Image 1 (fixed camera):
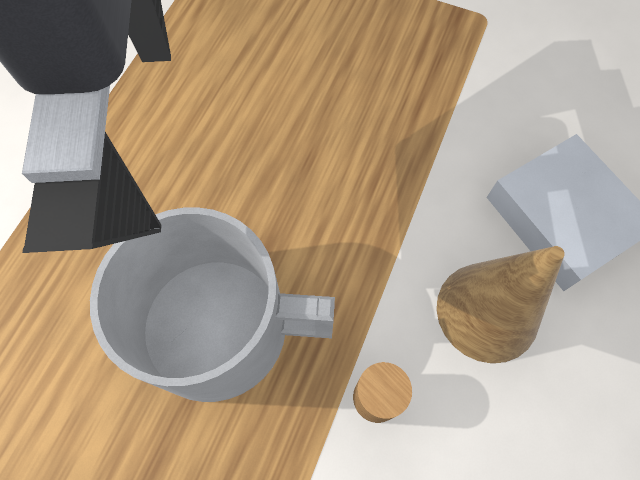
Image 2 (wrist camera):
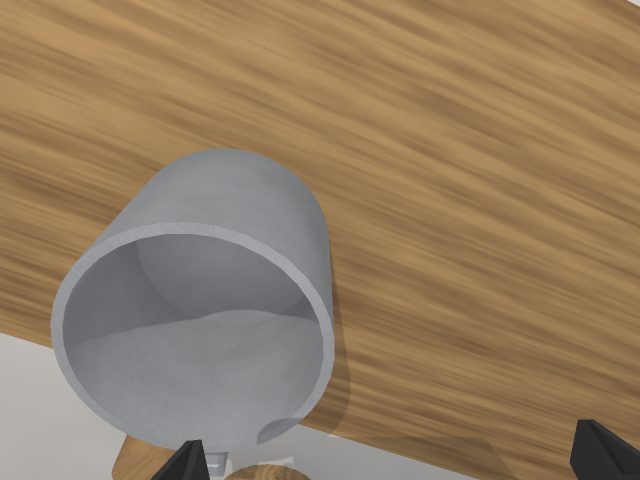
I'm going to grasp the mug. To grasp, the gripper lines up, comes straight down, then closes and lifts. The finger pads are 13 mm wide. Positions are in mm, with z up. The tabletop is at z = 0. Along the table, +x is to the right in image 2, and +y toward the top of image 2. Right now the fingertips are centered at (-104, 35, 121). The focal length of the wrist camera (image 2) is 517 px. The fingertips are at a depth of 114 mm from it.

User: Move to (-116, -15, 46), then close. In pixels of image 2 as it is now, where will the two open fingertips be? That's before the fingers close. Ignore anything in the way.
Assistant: (223, 397) and (428, 386)

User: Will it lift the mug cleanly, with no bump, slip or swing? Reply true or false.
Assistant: false
